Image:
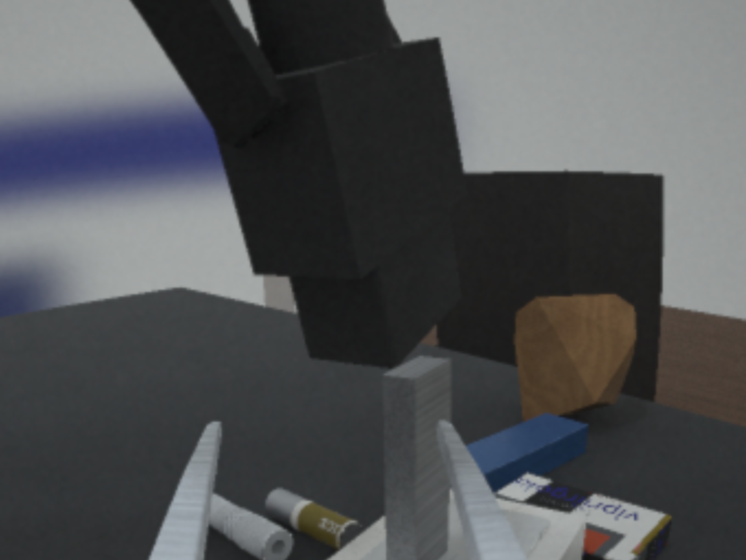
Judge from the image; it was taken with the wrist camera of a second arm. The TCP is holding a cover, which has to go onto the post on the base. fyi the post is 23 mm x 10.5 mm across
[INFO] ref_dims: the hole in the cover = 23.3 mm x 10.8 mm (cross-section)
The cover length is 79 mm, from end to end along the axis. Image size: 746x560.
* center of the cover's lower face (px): (388, 325)
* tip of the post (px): (417, 366)

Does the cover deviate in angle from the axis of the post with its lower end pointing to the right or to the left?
right

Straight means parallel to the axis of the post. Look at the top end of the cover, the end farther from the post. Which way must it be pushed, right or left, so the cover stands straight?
Right
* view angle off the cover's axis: 65 degrees

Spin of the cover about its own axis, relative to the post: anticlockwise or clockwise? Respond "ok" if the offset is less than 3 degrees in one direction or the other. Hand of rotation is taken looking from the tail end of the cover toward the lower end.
ok

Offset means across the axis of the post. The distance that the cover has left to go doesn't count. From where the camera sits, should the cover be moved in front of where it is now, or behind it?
behind

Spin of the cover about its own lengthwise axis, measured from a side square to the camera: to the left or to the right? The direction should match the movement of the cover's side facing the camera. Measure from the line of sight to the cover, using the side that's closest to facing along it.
left
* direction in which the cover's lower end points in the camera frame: [0.23, 0.86, 0.46]
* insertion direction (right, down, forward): [0.06, 0.96, 0.26]
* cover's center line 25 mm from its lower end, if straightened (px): (384, 214)

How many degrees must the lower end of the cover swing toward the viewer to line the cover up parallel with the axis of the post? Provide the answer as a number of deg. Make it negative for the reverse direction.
14

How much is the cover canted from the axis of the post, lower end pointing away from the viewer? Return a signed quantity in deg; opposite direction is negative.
14
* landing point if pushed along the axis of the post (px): (391, 415)
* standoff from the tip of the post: 21 mm
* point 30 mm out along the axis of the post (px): (415, 264)
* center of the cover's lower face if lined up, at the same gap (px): (416, 294)
